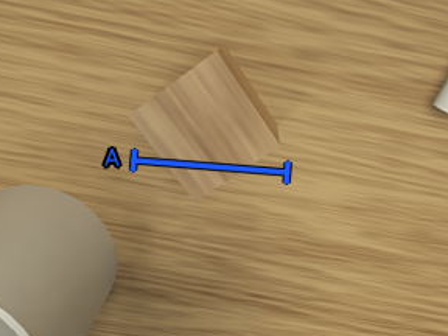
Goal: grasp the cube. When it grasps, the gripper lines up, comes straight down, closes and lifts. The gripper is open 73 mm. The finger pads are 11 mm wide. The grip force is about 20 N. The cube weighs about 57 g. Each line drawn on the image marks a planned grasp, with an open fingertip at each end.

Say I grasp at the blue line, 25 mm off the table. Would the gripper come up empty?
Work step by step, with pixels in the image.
Open fingertips: [133, 160] and [287, 172]
Way in: clear.
The fingers overlap it by 21 mm from their tips.
They meet a corner or a slope.
That's too steep for friction to hold.
Answer: Yes
